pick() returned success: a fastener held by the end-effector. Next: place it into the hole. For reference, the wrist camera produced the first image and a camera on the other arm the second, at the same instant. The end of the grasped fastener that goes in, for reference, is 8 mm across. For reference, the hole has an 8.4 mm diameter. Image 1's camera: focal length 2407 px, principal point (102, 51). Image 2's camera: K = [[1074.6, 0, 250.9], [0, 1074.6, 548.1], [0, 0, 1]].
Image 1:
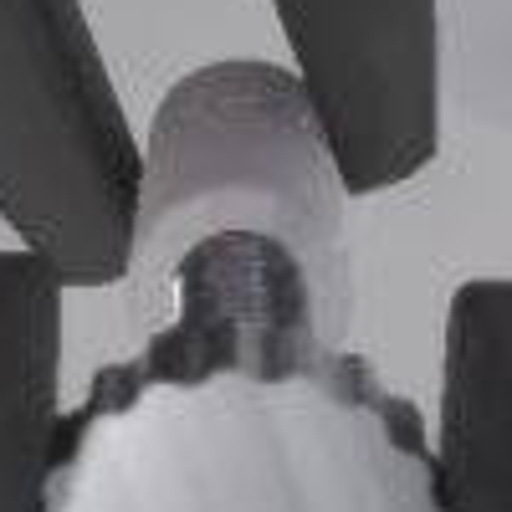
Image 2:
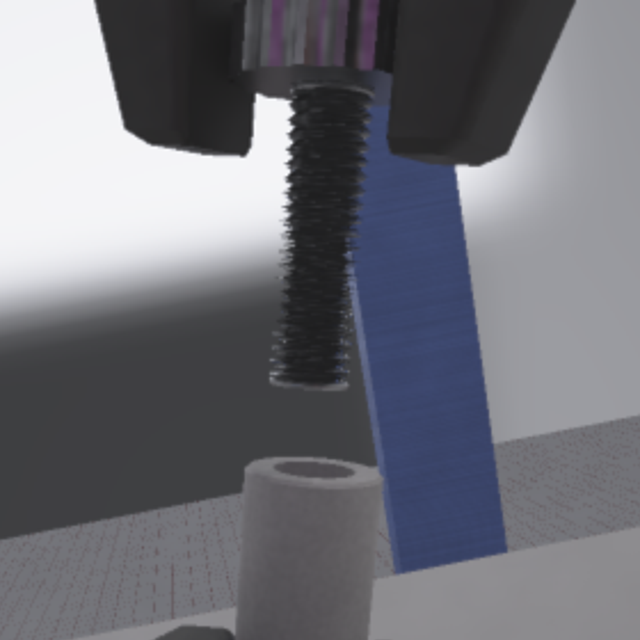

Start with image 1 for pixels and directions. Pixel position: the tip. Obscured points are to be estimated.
(240, 296)

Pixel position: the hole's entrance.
(239, 296)

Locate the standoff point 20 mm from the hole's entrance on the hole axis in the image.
(236, 420)

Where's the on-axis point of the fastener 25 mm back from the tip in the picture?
(241, 490)

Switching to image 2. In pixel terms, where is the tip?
(308, 386)

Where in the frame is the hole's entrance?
(314, 469)

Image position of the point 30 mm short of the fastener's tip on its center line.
(335, 52)

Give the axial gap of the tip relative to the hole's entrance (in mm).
8.7 mm

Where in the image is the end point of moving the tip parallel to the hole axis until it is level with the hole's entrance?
(301, 474)

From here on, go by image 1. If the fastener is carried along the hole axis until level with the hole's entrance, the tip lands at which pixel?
(241, 249)

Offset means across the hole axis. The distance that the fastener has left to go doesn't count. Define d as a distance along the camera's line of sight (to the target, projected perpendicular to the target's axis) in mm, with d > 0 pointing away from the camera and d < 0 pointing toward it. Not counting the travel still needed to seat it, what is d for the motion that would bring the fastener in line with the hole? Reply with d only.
3.0

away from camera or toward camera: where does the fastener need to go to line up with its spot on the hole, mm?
away from camera, 3.0 mm

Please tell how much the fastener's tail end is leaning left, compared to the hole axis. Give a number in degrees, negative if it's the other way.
0

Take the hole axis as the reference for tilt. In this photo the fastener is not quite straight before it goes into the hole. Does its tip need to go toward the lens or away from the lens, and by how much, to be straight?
Away from the lens, 2°

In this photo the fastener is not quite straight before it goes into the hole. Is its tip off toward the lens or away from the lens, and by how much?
Toward the lens, 2°
